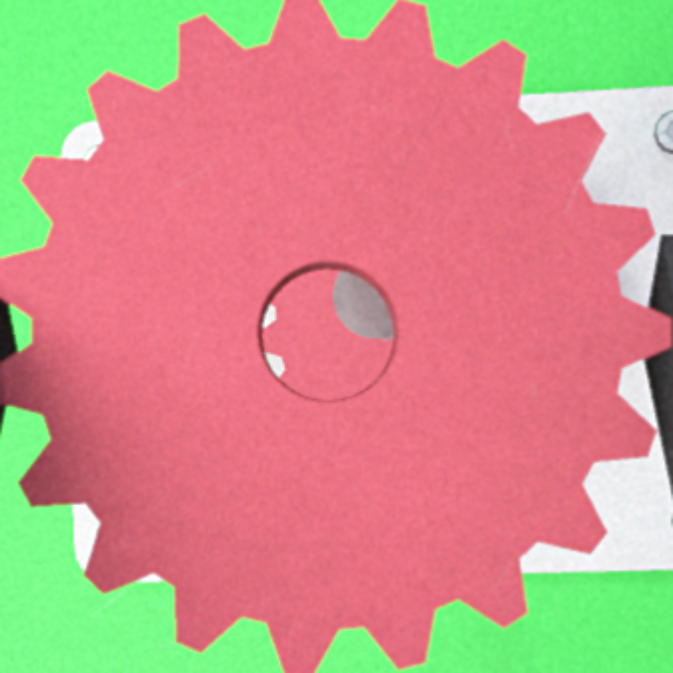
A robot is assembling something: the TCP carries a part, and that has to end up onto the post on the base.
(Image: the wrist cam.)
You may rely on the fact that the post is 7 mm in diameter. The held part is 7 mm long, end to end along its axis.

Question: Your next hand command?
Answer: Swing the part's back end 8 deg left, pivoting on its leading end. Shift the part 3.6 mm up in the image. Then push it straight on.
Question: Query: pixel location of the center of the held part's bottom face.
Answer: (328, 334)
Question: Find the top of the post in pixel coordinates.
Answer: (375, 295)
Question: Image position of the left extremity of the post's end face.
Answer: (332, 295)
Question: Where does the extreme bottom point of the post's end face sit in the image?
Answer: (375, 338)
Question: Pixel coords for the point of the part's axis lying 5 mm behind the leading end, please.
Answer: (328, 332)
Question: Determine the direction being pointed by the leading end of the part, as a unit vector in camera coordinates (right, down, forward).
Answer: [-0.01, 0.04, 1.00]
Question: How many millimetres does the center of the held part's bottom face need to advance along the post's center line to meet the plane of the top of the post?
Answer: Can't tell exactly from nearly end-on: about 25 to 38 mm. A look from the side would settle it.
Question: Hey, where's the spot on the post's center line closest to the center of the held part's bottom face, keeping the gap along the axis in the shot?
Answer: (329, 278)
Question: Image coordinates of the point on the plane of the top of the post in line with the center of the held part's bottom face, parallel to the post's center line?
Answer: (375, 339)
